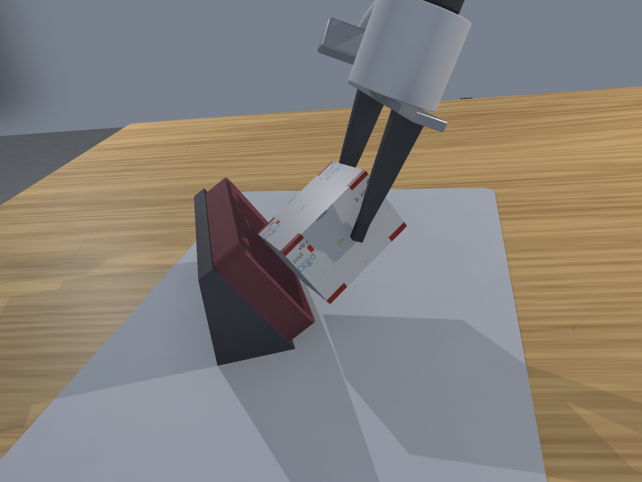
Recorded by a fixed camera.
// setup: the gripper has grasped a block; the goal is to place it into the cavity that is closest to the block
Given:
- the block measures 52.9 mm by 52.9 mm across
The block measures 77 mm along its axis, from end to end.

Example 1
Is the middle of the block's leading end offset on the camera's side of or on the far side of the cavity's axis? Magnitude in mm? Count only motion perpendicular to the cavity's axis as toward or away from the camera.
Can't tell exactly from this view: probably between 6.0 mm to the camera's side and 10.0 mm to the far side. I'd look again from closer, or from another side.
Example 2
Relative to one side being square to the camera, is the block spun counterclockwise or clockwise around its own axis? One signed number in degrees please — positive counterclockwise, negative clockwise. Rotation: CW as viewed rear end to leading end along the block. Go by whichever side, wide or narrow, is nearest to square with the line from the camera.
+27
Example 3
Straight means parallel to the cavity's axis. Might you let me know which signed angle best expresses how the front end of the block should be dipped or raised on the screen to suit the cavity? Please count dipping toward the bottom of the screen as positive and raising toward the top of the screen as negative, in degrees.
-6°
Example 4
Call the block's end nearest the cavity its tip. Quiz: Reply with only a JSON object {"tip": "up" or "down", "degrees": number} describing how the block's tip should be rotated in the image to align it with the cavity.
{"tip": "up", "degrees": 6}
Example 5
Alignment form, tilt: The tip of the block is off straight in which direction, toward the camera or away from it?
The tip is off straight by 13° toward the camera.
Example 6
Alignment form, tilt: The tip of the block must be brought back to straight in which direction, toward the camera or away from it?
The tip must be brought back 13° away from the camera.
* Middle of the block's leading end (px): [292, 267]
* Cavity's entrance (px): [275, 267]
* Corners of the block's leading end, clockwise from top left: [257, 233], [282, 252], [330, 304], [301, 280]
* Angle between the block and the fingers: 36°
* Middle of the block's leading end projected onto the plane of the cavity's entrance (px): [282, 275]
